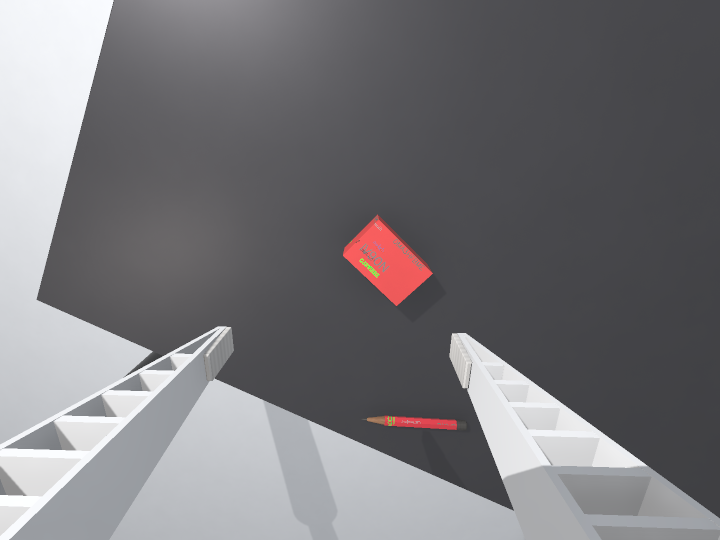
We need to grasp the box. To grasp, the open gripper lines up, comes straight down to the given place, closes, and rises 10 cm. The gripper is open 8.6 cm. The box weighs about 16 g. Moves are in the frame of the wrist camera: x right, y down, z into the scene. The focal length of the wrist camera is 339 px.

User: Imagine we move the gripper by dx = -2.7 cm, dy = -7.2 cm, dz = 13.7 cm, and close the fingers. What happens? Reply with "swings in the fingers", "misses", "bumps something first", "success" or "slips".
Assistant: bumps something first
